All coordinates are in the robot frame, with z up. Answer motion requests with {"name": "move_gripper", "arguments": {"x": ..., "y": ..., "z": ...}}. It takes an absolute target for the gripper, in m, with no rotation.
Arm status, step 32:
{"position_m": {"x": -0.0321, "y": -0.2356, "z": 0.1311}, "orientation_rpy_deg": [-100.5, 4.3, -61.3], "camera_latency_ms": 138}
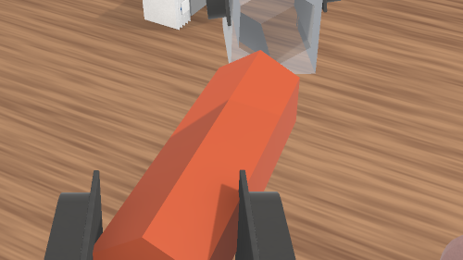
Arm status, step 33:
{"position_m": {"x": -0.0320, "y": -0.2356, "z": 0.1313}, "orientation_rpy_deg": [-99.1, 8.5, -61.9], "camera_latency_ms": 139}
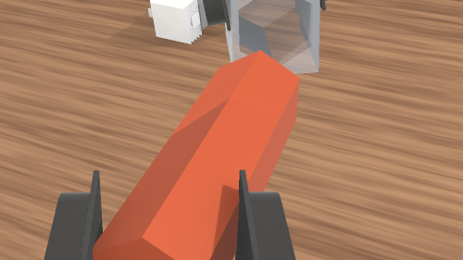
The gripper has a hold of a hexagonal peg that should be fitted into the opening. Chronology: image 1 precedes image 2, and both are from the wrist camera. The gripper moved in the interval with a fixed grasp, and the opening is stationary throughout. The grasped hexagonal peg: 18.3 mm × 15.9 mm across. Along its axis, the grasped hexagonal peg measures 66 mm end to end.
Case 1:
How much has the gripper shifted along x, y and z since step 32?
{"x": 0.0001, "y": 0.0000, "z": 0.0002}
